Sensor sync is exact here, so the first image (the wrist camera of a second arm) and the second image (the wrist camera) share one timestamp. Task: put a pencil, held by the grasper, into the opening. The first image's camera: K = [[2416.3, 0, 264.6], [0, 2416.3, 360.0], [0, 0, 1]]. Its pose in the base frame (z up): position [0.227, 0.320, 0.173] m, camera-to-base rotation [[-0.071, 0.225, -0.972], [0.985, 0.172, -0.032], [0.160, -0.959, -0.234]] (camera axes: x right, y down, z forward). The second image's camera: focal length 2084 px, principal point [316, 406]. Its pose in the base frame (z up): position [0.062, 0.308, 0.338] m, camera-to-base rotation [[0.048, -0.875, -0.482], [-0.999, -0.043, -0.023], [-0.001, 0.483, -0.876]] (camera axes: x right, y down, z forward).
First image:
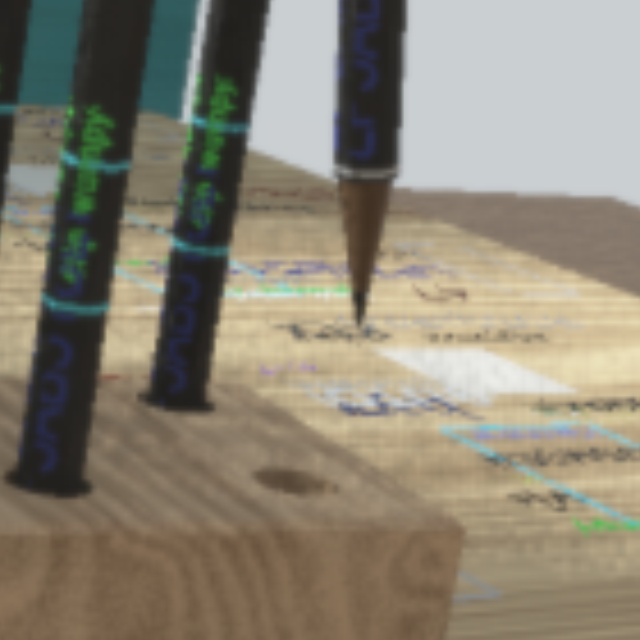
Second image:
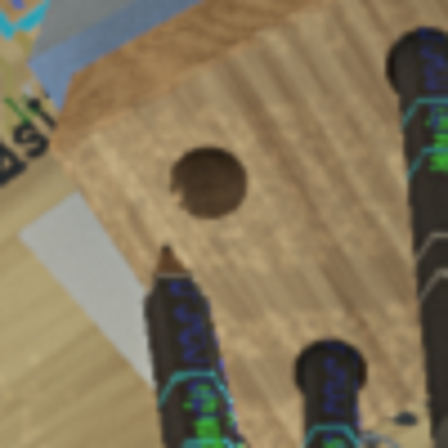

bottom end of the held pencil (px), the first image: [359, 325]
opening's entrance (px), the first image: [294, 482]
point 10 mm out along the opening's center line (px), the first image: [308, 399]
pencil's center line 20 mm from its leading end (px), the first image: [366, 152]
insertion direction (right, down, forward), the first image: [-0.16, 0.96, 0.23]
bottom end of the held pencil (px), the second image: [165, 246]
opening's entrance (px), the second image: [208, 182]
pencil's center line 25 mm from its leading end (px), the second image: [180, 325]
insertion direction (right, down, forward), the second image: [0.00, -0.48, 0.88]
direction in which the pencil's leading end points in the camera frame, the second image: [-0.13, -0.41, 0.90]
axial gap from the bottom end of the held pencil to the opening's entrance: 1.94 cm
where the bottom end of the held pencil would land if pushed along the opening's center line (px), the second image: [175, 182]
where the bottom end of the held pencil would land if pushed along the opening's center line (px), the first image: [330, 488]
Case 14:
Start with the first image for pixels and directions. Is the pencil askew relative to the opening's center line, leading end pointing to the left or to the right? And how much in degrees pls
7° right
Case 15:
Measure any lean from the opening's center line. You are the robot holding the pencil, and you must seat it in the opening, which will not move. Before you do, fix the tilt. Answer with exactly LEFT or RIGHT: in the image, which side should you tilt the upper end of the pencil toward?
RIGHT
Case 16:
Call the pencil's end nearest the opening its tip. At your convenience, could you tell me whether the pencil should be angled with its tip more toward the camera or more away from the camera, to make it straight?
Toward
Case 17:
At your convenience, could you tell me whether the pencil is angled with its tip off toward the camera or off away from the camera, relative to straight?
Away
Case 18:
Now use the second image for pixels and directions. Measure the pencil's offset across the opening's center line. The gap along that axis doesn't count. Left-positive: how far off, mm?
4.2 mm
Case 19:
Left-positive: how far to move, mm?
-4.2 mm
